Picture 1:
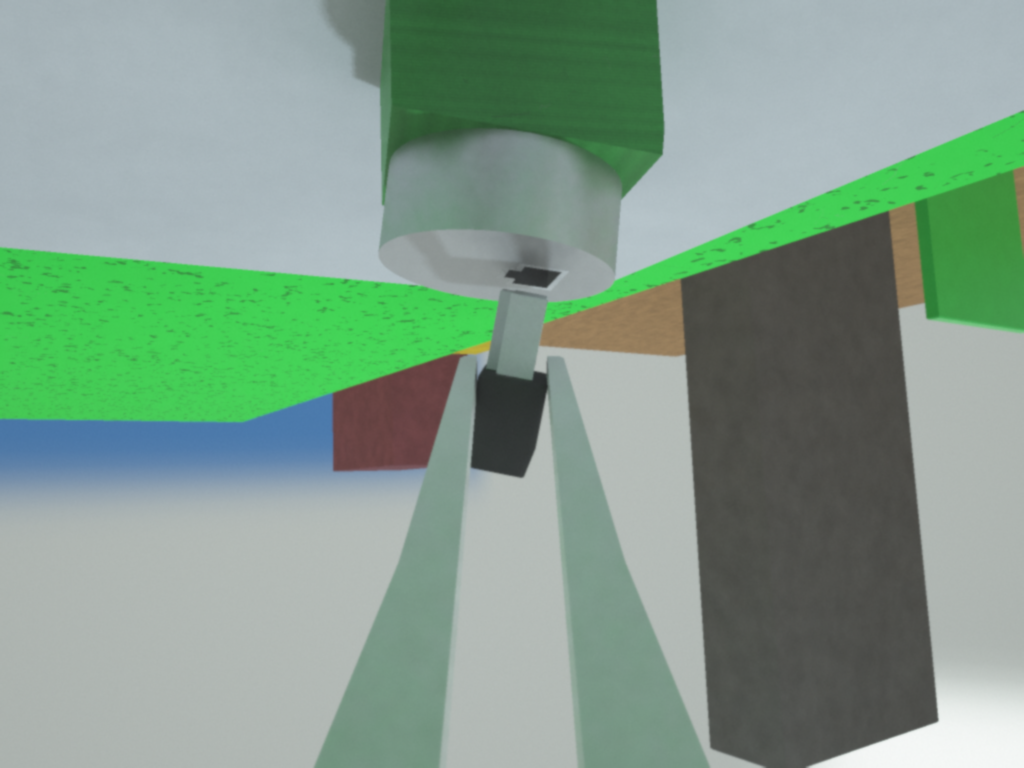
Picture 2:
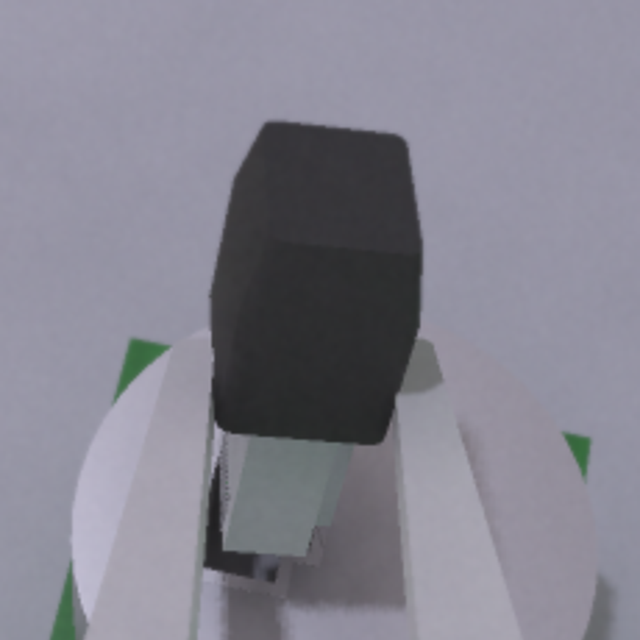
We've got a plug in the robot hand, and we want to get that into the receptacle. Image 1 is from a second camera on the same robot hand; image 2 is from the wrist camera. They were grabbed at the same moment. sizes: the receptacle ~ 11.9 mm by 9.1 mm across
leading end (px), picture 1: (530, 294)
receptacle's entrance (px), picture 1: (536, 277)
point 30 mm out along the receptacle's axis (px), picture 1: (521, 437)
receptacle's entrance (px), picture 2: (248, 508)
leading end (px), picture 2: (260, 500)
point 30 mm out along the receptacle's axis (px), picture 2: (278, 340)
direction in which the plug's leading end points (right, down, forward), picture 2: [-0.18, 0.69, 0.70]
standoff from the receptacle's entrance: 4 mm
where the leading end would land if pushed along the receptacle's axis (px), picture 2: (257, 516)
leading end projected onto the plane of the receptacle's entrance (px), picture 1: (532, 276)

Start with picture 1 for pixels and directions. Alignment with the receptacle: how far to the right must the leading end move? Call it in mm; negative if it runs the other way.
+1

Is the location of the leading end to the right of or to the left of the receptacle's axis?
left

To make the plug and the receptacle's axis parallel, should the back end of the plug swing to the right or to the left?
right

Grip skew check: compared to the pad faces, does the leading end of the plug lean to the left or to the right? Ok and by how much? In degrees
10.6° right

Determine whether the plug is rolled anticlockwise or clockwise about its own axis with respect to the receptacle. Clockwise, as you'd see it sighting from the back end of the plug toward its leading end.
anticlockwise

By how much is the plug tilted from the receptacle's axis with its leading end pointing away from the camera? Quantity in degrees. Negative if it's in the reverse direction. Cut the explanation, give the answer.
-18.8

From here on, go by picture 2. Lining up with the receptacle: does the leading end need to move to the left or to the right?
left
